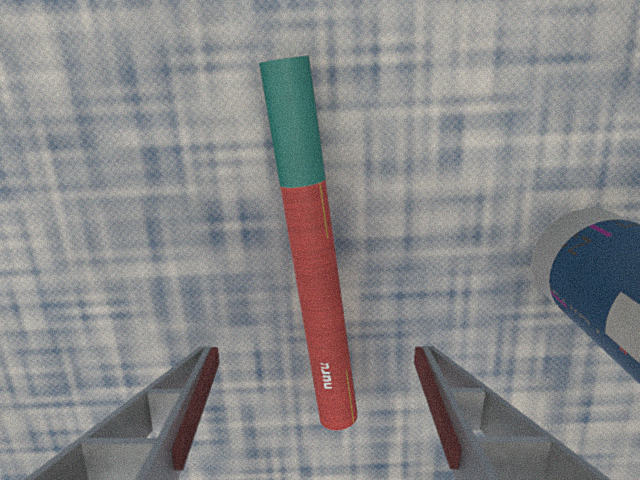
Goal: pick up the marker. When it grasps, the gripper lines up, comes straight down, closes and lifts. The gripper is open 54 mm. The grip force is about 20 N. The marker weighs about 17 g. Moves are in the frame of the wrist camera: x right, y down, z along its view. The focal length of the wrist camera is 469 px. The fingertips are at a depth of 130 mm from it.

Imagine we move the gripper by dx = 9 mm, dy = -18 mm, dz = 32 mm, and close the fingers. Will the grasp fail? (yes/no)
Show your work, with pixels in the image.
Open fingertips: (264, 279) and (420, 278)
Their height above the table: 20 mm
Way in: clear.
Between the pads: nothing. They close 4 mm short of it.
Answer: yes

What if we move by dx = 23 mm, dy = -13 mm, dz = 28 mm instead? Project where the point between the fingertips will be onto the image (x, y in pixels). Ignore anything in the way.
(385, 297)

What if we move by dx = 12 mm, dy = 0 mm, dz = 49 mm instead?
(349, 323)

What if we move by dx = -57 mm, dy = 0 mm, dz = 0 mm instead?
(110, 354)

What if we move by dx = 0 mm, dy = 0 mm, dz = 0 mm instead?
(315, 355)
